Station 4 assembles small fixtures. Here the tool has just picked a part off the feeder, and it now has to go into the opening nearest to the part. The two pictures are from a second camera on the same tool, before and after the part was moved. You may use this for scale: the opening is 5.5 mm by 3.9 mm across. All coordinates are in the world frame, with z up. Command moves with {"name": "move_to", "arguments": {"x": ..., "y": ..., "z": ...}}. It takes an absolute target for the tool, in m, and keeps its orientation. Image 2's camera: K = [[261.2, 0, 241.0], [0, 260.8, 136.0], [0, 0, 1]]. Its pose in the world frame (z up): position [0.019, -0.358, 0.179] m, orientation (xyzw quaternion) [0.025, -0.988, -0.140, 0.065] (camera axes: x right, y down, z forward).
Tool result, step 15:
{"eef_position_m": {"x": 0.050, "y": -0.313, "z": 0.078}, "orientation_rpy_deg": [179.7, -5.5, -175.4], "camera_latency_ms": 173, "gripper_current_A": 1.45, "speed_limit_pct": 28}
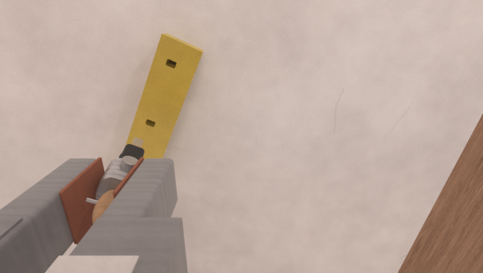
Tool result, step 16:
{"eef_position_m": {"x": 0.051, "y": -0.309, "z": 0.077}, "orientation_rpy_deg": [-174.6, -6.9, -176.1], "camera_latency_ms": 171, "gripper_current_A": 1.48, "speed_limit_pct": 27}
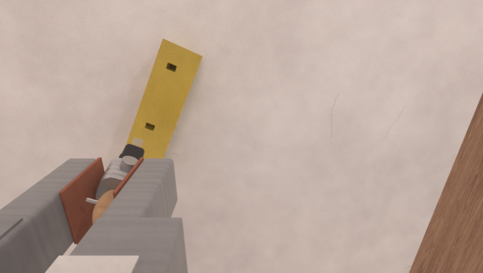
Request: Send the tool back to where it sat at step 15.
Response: {"name": "move_to", "arguments": {"x": 0.050, "y": -0.313, "z": 0.078}}
